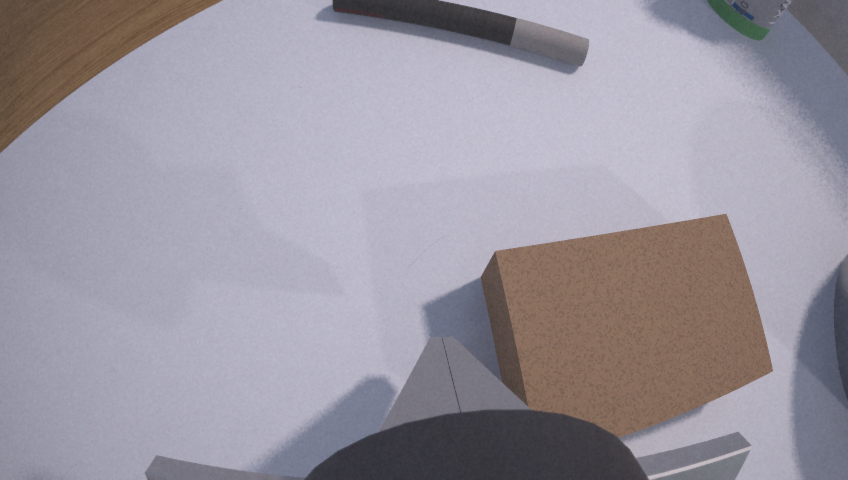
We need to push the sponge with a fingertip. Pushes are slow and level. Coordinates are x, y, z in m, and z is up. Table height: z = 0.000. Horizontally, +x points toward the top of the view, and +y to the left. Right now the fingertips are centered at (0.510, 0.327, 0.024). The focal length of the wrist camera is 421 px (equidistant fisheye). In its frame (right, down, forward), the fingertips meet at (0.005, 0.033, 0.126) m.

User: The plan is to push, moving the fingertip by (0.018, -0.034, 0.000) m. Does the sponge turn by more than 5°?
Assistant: Yes.
